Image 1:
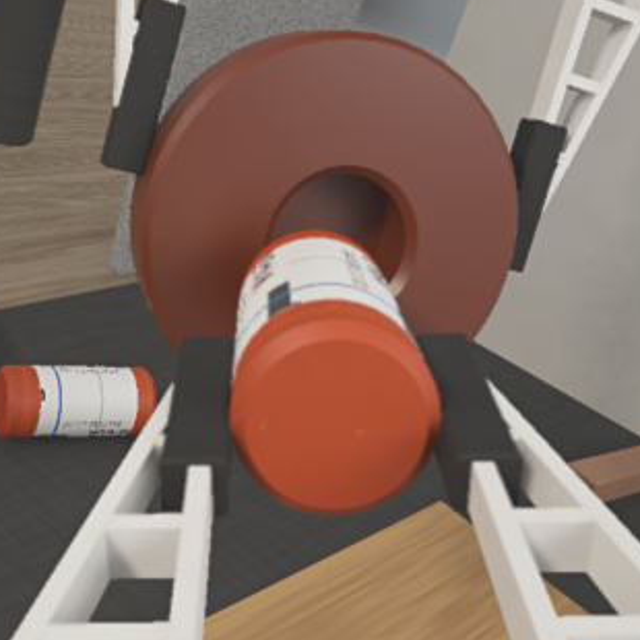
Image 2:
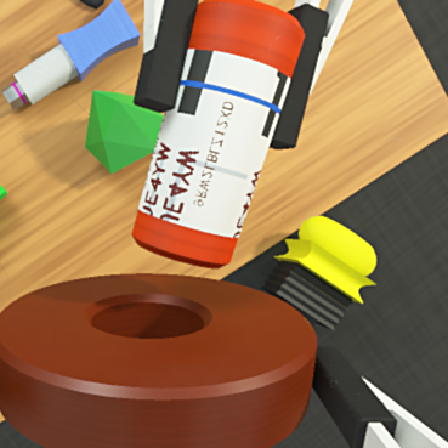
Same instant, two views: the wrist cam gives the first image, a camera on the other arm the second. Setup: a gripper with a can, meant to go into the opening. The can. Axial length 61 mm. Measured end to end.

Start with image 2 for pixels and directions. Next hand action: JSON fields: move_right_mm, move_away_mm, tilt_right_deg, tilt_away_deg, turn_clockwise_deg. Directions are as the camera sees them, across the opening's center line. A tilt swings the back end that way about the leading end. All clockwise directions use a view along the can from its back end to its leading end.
{"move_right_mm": -7.9, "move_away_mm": -10.3, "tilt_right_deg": -15, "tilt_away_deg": -5, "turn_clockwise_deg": 0}
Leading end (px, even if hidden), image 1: (312, 299)
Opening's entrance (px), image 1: (342, 246)
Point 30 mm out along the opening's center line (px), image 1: (400, 283)
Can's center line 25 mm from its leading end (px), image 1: (320, 339)
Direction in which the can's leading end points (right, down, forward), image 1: [0.00, -0.25, 0.97]
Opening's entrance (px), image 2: (147, 313)
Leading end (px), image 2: (178, 254)
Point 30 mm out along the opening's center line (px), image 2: (149, 200)
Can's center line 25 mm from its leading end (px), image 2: (205, 163)
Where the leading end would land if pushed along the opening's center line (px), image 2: (176, 302)
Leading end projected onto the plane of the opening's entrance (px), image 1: (291, 281)
